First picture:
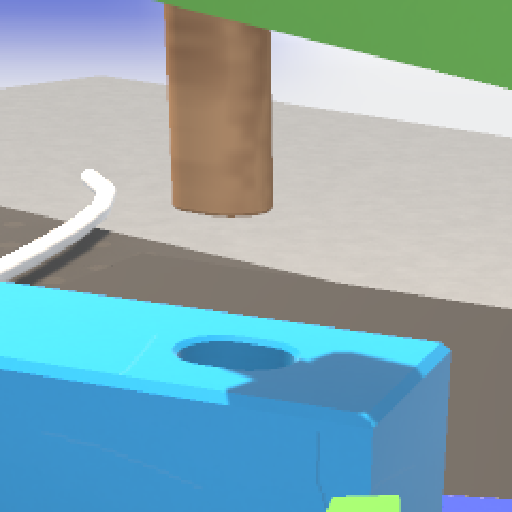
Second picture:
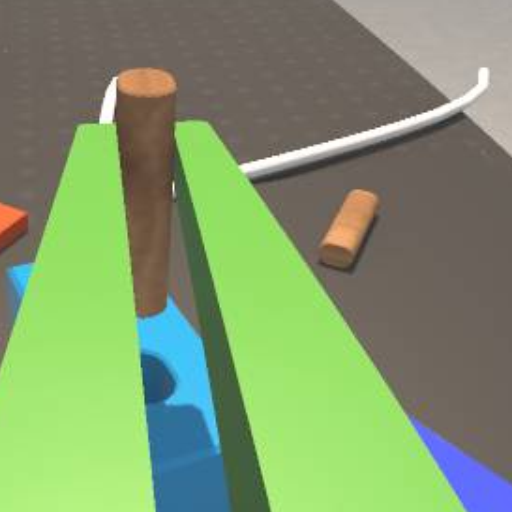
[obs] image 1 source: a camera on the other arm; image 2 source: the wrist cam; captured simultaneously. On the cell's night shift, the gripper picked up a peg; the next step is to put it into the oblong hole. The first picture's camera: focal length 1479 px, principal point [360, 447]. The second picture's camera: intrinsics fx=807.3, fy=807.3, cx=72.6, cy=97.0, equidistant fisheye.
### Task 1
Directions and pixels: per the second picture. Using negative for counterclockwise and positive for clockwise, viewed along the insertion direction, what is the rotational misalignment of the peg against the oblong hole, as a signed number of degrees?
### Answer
+19°
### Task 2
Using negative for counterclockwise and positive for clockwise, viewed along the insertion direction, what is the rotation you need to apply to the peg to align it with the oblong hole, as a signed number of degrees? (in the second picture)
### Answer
-19°
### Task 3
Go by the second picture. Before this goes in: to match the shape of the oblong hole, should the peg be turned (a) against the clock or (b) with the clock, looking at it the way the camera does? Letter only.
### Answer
a
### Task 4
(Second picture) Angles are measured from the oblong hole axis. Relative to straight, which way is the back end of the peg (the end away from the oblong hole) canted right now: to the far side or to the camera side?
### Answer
Far side
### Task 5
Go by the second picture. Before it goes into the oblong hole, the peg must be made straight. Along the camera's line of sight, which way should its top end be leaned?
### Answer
Toward the camera
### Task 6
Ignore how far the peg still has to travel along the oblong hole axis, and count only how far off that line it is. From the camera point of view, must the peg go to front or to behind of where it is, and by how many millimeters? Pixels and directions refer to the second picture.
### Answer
To front, 1.4 mm
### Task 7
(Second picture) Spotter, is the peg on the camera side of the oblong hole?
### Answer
No
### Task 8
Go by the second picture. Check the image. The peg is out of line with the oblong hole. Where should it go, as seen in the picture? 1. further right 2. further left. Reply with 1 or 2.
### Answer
1
